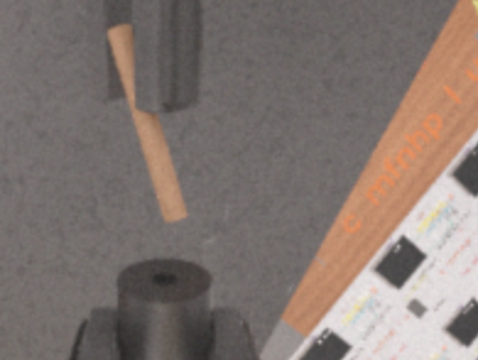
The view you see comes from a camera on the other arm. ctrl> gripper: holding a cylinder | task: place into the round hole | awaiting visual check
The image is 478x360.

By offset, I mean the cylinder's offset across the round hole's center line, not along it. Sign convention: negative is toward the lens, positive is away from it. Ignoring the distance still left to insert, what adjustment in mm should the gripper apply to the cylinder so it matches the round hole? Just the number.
-7.7
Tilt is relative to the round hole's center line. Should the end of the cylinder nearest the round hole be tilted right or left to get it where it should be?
left
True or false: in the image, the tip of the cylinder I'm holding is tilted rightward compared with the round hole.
True
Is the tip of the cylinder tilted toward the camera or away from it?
toward
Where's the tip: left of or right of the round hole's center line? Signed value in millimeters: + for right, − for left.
2.3
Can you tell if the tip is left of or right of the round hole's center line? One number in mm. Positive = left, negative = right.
-2.3
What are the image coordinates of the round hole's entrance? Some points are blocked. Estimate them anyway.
(164, 279)
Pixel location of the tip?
(176, 218)
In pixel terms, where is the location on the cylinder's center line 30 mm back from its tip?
(132, 71)
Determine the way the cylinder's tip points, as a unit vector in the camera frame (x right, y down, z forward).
[0.29, 0.94, 0.17]
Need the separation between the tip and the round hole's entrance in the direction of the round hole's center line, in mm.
9.7 mm
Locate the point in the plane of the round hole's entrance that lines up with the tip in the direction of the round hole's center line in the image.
(175, 261)
